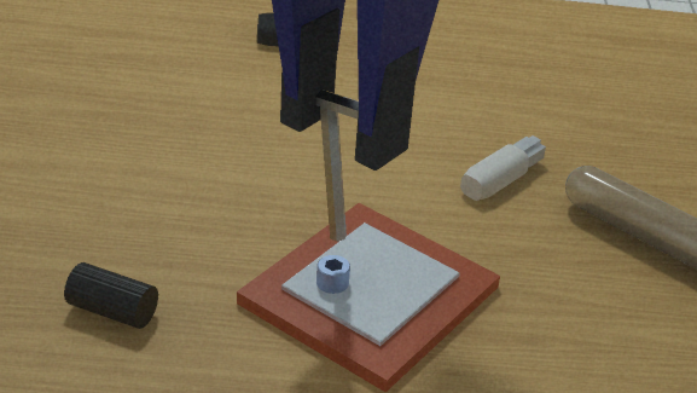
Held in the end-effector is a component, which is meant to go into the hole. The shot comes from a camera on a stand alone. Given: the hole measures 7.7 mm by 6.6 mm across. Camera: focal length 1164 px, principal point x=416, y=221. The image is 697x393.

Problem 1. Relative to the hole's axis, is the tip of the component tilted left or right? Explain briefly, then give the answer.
Tip at x=338, y=237
50 mm back along its center line: x=330, y=122
If it were straight, that would be at x=345, y=128
The difference has a component of 16.3 px left
At about 2.79 px/mm, that's 16.3 / 2.79 = 5.8 mm
Its tail end leans asin(5.8 / 50) = 7° that way, so its tip points right
Answer: Right
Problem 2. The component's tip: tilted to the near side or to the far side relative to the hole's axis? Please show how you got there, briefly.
If it were straight, the component would be seen about 51° from end-on
It's seen about 56° from end-on
Its tail end leans 56 - 51 = 5° to the far side, so its tip points to the near side
Answer: Near side
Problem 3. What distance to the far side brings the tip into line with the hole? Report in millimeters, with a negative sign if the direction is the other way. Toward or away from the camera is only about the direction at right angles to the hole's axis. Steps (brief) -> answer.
Tip at x=338, y=237, hole at x=333, y=264
Gap along the axis ≈ 12.9 mm
Pushed straight in, it lands at x=336, y=263
Its miss has a component of 2.0 px to the far side
Scale that way ≈ 1.65 px/mm
Offset = 2.0 / 1.65 = 1.2 mm
Answer: -1.2
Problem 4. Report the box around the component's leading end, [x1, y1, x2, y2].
[331, 233, 345, 241]
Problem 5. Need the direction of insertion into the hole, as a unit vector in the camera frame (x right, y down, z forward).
[-0.10, 0.79, 0.61]
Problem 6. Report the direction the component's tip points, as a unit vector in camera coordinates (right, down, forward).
[0.02, 0.84, 0.54]
